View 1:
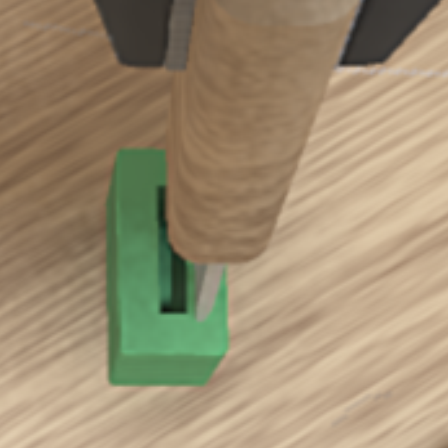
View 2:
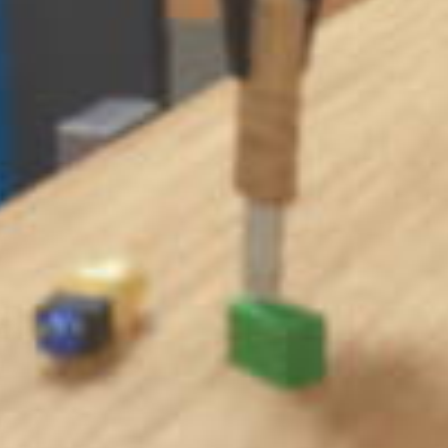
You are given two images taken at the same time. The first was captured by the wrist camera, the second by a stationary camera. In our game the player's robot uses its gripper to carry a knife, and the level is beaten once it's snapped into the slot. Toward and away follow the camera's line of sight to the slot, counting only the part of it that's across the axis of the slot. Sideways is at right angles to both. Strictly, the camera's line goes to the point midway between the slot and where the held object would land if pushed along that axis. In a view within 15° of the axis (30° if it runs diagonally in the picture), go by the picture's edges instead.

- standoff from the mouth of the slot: 3.0 mm
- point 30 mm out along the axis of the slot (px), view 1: [201, 172]
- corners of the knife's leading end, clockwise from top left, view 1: [193, 211], [200, 211], [203, 321], [196, 321]

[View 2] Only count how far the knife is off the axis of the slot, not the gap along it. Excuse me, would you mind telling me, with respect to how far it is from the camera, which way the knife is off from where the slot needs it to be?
Too far from the camera

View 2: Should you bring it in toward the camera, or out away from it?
In toward the camera

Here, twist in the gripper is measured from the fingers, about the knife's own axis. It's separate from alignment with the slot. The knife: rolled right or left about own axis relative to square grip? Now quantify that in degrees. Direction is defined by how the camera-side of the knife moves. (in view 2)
0 degrees

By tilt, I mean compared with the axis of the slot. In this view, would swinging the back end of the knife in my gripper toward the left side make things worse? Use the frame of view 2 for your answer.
No
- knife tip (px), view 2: [260, 298]

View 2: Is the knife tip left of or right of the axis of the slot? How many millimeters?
4.9 mm left

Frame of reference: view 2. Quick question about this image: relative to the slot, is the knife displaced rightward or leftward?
It's displaced leftward.
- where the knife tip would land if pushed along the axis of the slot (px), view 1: [195, 272]
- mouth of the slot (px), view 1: [172, 249]
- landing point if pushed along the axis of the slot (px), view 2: [260, 307]
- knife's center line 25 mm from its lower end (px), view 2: [263, 219]
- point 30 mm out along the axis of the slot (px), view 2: [274, 214]

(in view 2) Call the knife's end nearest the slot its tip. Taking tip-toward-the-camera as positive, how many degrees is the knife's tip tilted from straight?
2 degrees

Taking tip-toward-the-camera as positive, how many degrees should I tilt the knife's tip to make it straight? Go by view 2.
-2 degrees
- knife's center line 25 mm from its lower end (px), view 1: [212, 204]
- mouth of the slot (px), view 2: [276, 308]
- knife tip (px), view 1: [198, 266]

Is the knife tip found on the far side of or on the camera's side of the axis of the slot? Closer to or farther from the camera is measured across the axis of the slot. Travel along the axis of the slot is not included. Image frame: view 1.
camera's side
